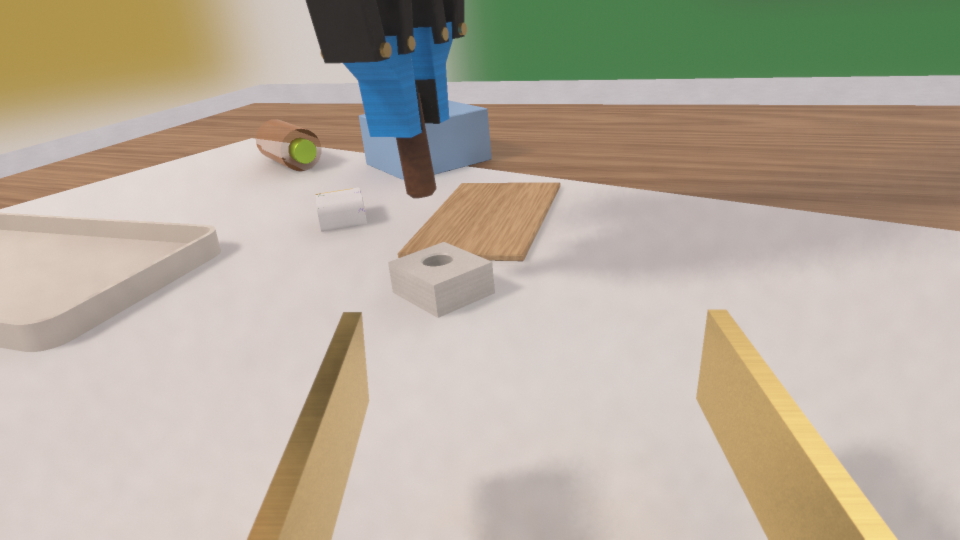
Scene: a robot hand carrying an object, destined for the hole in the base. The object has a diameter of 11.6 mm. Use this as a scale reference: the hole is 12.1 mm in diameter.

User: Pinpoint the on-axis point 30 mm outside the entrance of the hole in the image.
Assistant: (428, 186)
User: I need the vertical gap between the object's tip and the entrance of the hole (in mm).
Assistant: 26.1 mm
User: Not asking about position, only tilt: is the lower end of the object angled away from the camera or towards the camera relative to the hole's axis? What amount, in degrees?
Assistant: towards, 9.4°
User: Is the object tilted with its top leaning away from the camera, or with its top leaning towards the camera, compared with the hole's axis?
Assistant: away
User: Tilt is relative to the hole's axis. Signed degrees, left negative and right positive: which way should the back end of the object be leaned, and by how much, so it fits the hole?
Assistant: +3.2°
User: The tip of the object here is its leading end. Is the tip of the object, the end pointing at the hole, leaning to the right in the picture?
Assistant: Yes
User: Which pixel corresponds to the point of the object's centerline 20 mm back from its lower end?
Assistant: (412, 143)
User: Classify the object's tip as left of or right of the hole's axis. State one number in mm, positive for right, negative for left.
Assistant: -2.6
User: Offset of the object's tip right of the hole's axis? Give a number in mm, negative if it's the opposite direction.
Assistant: -2.6
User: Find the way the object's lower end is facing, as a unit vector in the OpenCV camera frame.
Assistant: [0.16, 0.95, 0.26]
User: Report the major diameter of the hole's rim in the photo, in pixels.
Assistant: 30 px
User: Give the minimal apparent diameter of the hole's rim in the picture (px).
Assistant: 12 px
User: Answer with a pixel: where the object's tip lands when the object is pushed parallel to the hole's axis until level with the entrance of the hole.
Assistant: (430, 258)
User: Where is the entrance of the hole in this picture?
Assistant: (437, 259)
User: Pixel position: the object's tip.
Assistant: (422, 196)
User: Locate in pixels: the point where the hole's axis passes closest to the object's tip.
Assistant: (429, 196)
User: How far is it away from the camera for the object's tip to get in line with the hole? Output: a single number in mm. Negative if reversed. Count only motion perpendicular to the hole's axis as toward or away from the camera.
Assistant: -1.5
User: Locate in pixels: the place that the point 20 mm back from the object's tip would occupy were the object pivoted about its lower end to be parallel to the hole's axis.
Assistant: (415, 144)
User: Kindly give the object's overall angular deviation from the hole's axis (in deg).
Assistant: 10.0°
